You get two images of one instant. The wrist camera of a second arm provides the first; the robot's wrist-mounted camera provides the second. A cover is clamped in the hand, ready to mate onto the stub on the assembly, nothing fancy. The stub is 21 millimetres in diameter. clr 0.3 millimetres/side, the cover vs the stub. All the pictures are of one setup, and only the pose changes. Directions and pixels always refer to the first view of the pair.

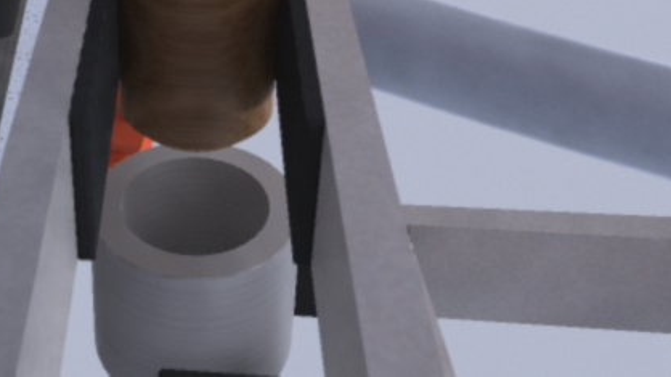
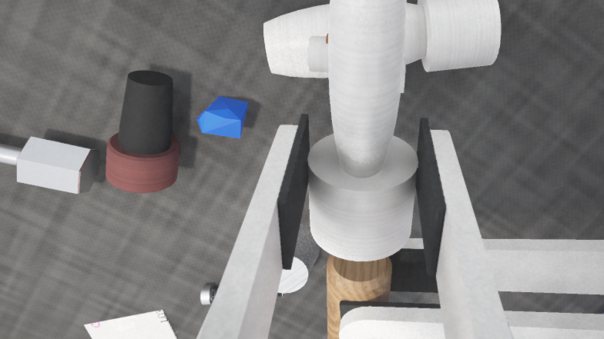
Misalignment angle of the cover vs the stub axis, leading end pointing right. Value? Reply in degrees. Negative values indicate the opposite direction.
0
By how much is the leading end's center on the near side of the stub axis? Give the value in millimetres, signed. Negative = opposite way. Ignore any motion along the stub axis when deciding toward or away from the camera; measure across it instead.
0.0
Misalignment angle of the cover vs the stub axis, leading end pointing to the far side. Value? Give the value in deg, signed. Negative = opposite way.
0
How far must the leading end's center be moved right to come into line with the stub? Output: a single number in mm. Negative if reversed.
0.0

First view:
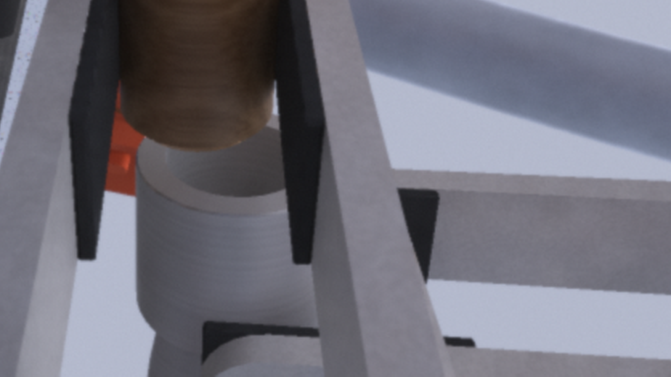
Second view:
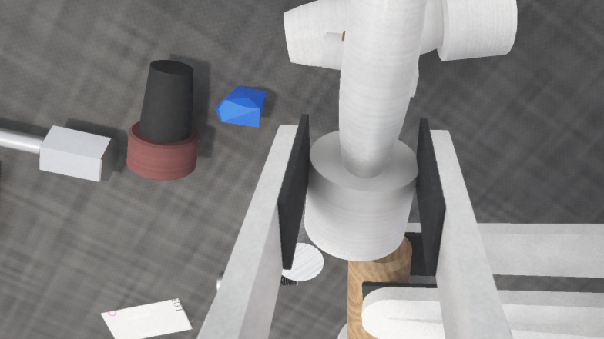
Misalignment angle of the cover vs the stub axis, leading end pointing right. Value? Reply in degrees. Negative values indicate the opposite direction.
0
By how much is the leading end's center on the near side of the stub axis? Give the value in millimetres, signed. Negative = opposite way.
-8.3
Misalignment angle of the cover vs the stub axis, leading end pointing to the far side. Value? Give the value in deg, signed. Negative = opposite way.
6
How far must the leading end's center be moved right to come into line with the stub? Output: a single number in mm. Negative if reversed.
-5.9

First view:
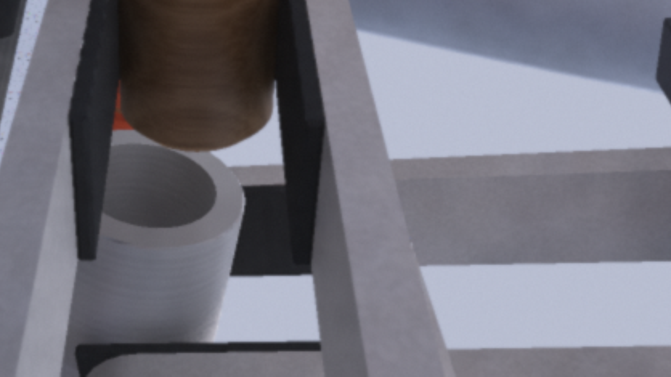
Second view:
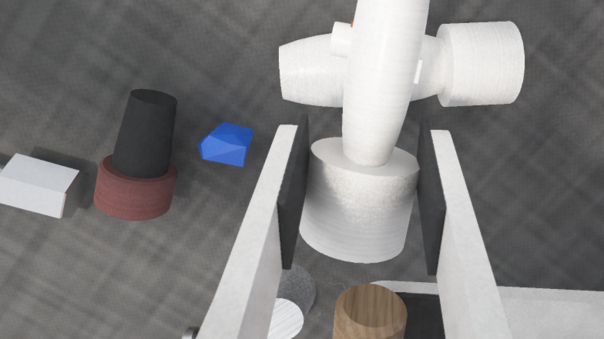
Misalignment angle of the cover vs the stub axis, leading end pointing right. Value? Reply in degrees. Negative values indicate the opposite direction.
9
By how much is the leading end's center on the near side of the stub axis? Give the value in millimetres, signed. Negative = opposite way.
-8.2
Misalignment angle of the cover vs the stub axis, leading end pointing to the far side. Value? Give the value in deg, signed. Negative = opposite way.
4
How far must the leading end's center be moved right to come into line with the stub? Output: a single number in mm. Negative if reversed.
7.1

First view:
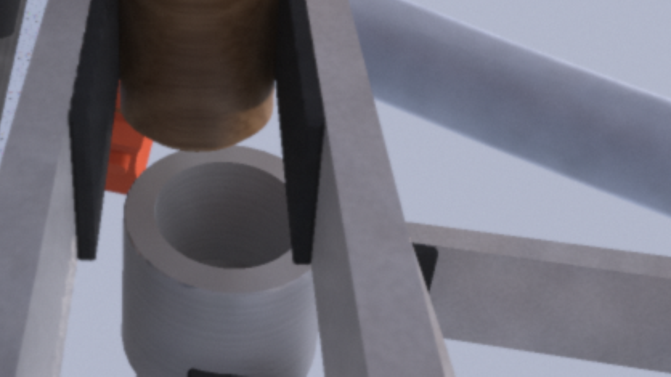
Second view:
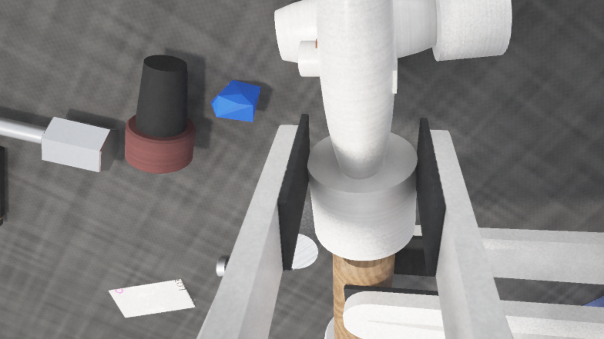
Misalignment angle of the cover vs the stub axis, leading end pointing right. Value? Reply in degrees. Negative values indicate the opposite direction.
2
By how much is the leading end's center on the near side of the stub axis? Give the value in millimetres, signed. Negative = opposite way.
0.3
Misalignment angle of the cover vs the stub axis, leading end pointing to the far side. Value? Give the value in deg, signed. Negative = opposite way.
-4
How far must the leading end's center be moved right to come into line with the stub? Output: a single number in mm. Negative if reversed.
-4.9

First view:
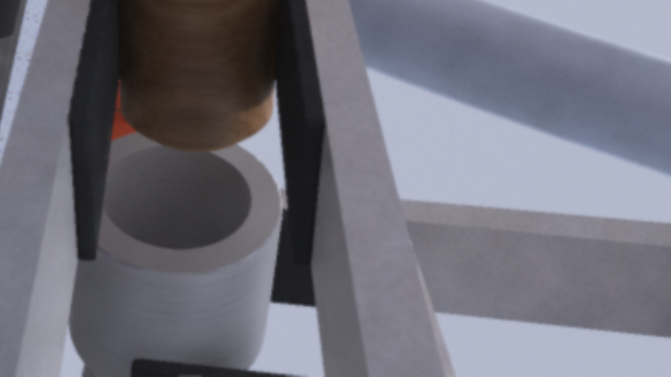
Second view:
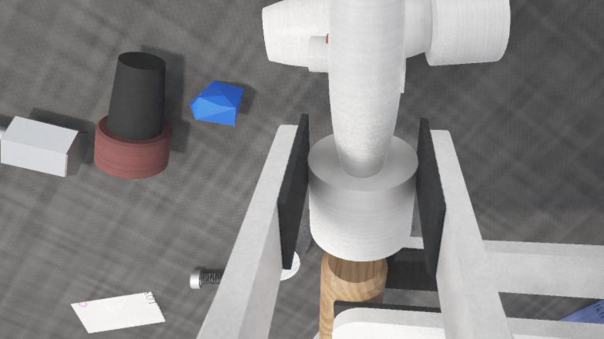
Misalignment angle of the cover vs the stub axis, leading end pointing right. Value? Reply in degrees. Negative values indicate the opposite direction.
3
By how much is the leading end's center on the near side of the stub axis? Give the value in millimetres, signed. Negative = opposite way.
0.6
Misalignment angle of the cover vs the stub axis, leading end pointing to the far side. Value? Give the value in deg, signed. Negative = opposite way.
-3
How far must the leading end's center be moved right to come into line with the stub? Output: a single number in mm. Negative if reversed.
2.7
